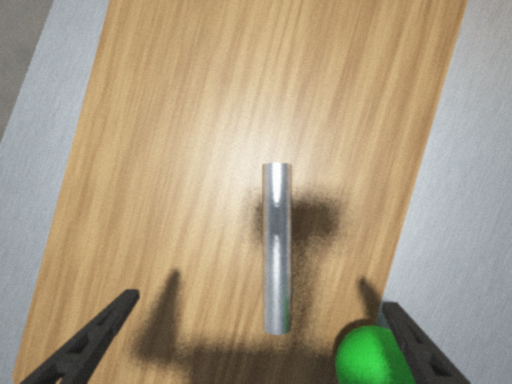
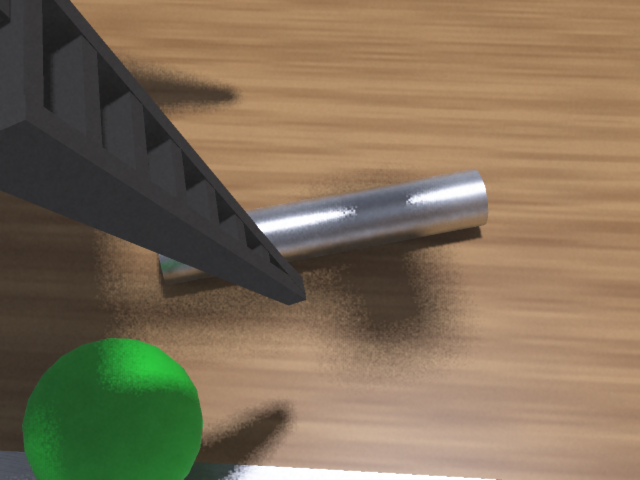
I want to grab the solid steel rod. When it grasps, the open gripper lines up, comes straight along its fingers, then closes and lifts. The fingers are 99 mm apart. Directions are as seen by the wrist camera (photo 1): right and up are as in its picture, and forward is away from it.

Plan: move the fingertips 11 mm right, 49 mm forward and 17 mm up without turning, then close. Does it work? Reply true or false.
true

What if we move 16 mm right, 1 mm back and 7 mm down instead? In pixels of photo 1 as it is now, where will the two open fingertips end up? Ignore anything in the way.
[178, 311] and [424, 324]
